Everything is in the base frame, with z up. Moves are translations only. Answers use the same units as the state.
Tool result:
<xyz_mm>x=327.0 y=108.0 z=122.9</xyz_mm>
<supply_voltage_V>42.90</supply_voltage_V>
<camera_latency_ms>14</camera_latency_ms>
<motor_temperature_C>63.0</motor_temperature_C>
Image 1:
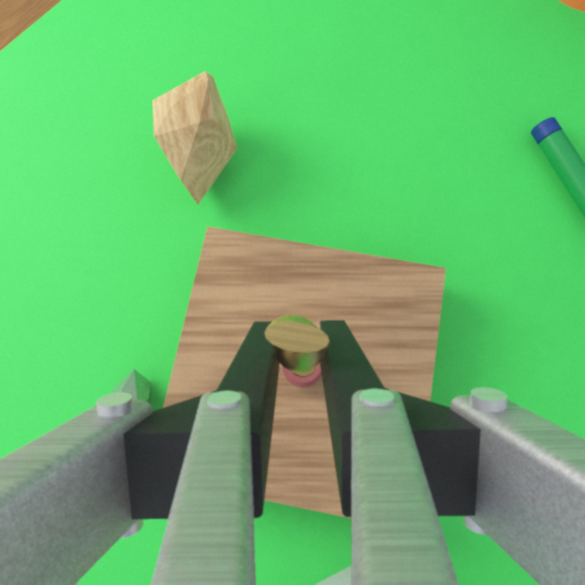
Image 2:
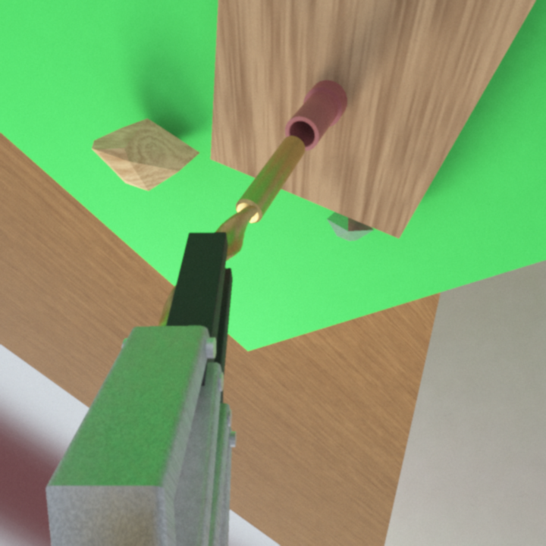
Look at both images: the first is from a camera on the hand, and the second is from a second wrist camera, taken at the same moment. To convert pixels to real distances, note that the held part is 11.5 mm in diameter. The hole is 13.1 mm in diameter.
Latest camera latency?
14 ms

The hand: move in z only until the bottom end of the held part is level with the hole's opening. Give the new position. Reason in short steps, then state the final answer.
Now at x=327.0 y=108.0 z=122.9
Move by x=0.0 y=0.0 z=-11.7
x: 327.0 + 0.0 = 327.0
y: 108.0 + 0.0 = 108.0
z: 122.9 - 11.7 = 111.2
=> x=327.0 y=108.0 z=111.2
